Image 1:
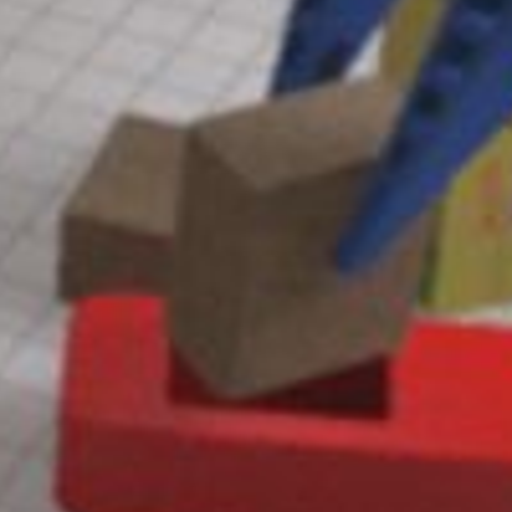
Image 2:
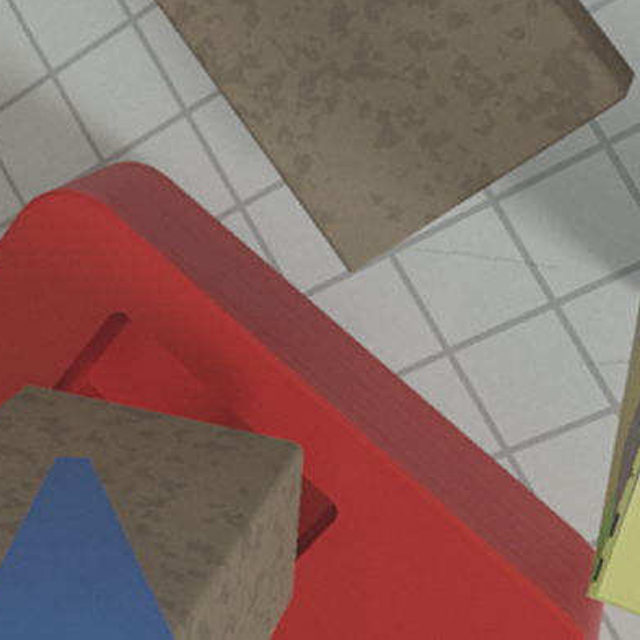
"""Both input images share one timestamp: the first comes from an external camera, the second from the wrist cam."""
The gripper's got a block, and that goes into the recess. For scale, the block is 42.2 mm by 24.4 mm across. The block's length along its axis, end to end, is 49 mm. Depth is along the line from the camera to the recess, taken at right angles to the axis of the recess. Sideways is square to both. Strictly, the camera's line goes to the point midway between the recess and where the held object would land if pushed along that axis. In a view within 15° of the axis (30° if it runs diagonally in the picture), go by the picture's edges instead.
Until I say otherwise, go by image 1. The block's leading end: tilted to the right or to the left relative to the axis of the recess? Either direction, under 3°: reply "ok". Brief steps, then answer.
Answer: Leading end at (284, 339)
30 mm back along its center line: (303, 213)
If it were straight, that would be at (298, 210)
The difference has a component of 5.8 px to the right
At about 5.38 px/mm, that's 5.8 / 5.38 = 1.1 mm
Its rear end leans asin(1.1 / 30) = 2° that way, so its leading end points to the left
Answer: ok

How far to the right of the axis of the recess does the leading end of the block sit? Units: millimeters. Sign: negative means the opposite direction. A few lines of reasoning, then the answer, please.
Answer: Leading end at (284, 339), recess at (279, 374)
Gap along the axis ≈ 8.9 mm
Pushed straight in, it lands at (279, 376)
Its miss has a component of 0.5 px to the right
Scale that way ≈ 5.17 px/mm
Offset = 0.5 / 5.17 = 0.1 mm
Answer: +0.1

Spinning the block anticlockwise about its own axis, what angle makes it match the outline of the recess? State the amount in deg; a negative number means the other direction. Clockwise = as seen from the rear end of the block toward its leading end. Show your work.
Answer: Across its leading end, its midline runs from (192, 366) to (373, 313)
Matched to the recess, that would run from (177, 327) to (391, 350)
So it's rolled about 34° anticlockwise
Answer: -34

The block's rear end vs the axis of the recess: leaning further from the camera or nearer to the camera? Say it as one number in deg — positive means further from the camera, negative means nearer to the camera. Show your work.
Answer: Leading end at (284, 339)
30 mm back along its center line: (303, 213)
If it were straight, that would be at (298, 210)
The difference has a component of 2.3 px nearer to the camera
At about 3.0 px/mm, that's 2.3 / 3.0 = 0.8 mm
Its rear end leans asin(0.8 / 30) = 2° that way, so its leading end points further from the camera
Answer: -2

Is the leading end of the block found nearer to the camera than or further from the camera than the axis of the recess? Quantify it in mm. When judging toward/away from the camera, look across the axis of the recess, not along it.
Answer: nearer, 0.4 mm
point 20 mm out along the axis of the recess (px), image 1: (288, 291)
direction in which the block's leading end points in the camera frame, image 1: [-0.04, 0.76, 0.65]
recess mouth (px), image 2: (177, 463)
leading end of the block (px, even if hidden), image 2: (153, 489)
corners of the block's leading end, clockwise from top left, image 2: (25, 385), (301, 444), (289, 599), (23, 528)
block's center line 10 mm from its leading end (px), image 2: (126, 521)
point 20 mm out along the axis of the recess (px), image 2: (124, 518)
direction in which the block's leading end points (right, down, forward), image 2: [0.43, -0.24, 0.87]
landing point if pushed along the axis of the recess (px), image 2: (176, 465)

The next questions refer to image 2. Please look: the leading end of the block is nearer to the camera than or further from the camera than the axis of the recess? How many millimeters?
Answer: further, 0.4 mm
